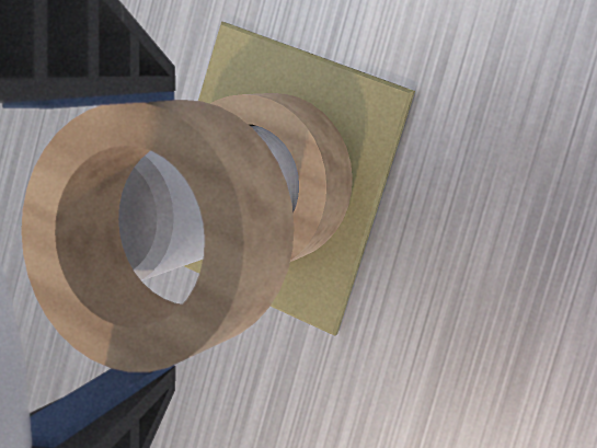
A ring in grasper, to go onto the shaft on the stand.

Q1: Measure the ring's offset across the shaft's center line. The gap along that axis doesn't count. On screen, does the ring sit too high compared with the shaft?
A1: No
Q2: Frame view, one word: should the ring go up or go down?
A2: up
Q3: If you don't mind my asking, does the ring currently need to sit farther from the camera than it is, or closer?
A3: farther
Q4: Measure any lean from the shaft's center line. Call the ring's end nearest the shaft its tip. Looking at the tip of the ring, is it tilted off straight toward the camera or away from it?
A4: Toward
